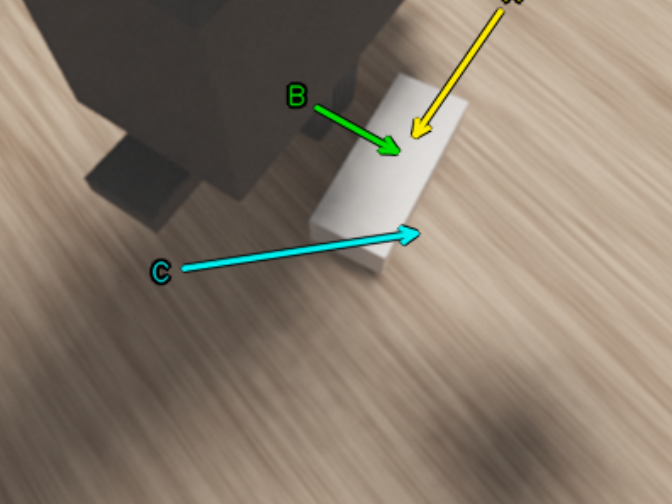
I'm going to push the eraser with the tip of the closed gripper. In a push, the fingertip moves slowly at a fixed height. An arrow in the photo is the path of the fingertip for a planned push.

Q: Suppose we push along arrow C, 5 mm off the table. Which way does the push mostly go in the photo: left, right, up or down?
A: right

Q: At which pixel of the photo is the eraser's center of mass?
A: (391, 168)

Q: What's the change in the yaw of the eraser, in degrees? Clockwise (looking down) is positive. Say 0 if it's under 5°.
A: -40
